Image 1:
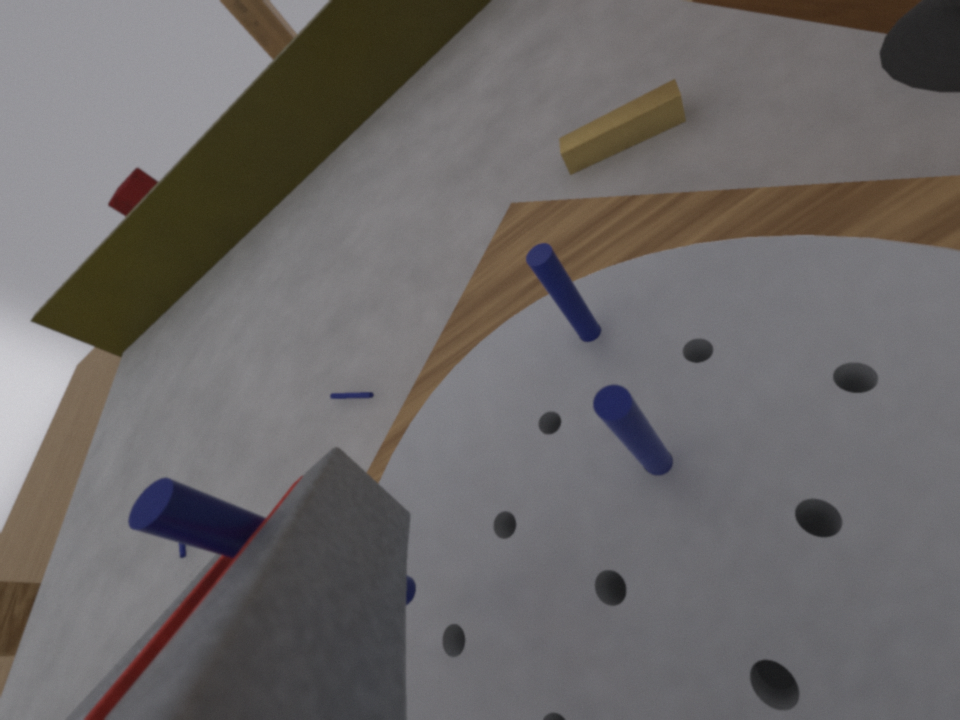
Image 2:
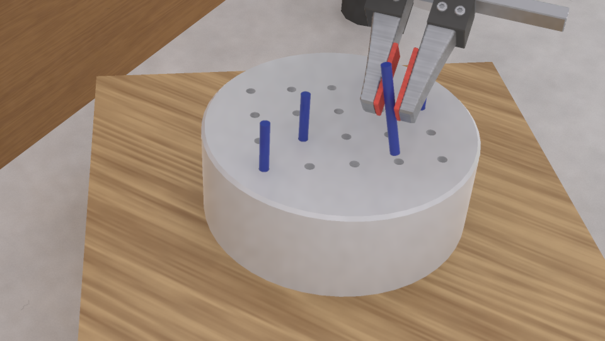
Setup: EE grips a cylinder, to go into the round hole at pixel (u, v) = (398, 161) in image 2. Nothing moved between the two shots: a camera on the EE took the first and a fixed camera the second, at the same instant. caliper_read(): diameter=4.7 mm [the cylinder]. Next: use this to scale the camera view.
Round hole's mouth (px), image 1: (453, 640)
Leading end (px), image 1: (403, 590)
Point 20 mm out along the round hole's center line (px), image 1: (373, 645)
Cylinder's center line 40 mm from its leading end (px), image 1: (204, 521)
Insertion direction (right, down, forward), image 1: [0.52, 0.45, 0.72]
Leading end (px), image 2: (395, 153)
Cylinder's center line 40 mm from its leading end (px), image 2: (387, 76)
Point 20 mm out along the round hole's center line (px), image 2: (403, 127)
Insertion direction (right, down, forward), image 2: [-0.05, 0.77, 0.63]
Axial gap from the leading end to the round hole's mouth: 10.6 mm
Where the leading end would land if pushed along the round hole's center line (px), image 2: (392, 171)
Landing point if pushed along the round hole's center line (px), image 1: (440, 593)

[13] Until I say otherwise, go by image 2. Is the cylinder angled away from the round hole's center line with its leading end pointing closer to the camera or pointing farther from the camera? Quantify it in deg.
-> Closer, 2 degrees

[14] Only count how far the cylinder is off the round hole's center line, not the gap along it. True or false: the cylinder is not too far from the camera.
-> True

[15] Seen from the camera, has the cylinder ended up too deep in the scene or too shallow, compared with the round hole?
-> Too shallow

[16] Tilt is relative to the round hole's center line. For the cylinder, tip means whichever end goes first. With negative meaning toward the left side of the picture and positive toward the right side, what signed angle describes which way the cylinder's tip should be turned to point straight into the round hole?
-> -12°

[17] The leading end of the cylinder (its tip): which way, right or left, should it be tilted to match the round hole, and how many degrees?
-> Left, 12°
